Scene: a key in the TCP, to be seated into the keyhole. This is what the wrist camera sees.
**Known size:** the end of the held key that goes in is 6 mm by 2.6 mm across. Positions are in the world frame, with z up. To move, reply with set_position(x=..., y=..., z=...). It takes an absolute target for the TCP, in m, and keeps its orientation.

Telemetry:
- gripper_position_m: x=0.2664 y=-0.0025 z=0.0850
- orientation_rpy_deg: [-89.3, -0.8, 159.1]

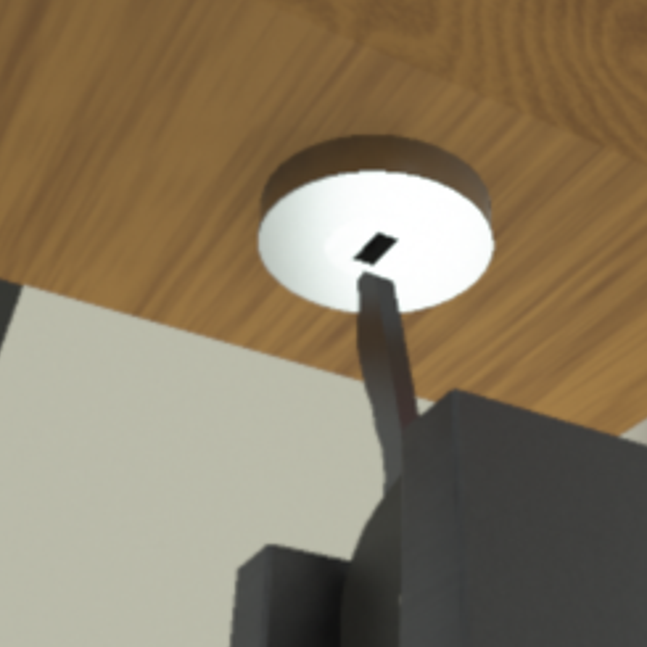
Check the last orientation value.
[-89.3, -0.8, 159.1]
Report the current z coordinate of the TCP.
0.0850 m
